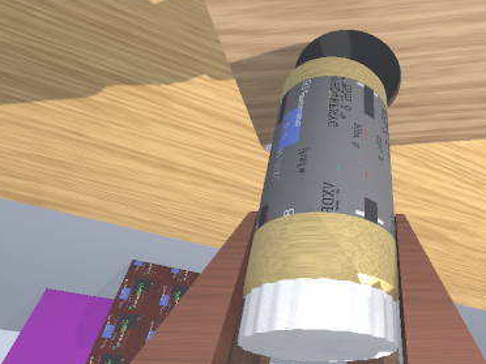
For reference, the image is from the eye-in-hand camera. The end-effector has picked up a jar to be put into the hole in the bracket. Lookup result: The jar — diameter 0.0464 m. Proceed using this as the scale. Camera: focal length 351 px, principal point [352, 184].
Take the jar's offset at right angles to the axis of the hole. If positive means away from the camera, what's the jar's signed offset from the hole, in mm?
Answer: +2.3 mm
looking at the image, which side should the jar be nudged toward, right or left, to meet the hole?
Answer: right
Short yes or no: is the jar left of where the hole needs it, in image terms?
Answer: Yes
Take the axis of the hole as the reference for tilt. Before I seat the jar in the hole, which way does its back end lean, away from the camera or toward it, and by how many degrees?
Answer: Away from the camera, by 5 degrees.
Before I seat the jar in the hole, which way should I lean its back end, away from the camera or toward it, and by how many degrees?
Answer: Toward the camera, by 5 degrees.
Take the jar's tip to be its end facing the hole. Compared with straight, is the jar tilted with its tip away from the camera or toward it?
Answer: It's tilted with its tip toward the camera.
